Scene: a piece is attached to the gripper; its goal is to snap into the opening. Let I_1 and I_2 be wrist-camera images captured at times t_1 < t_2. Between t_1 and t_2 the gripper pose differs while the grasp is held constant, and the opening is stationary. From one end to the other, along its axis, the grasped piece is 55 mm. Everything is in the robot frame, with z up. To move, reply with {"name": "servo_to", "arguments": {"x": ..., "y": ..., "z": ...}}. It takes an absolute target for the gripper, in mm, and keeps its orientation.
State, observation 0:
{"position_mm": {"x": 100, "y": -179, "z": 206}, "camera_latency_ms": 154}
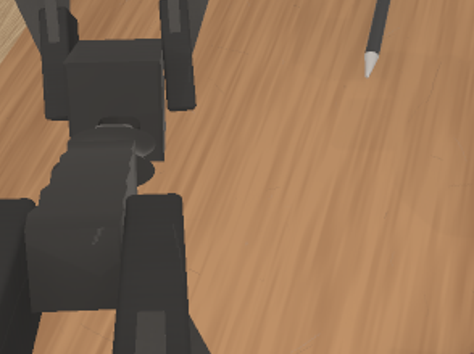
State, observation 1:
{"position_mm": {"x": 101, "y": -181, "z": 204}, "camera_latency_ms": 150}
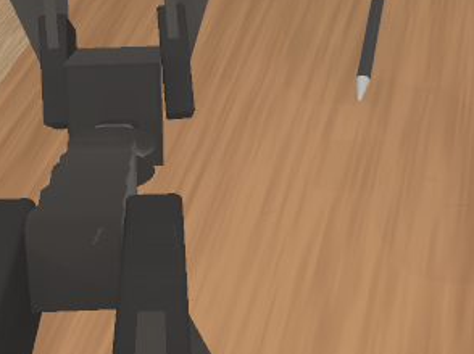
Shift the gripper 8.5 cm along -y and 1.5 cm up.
{"name": "servo_to", "arguments": {"x": 101, "y": -266, "z": 219}}
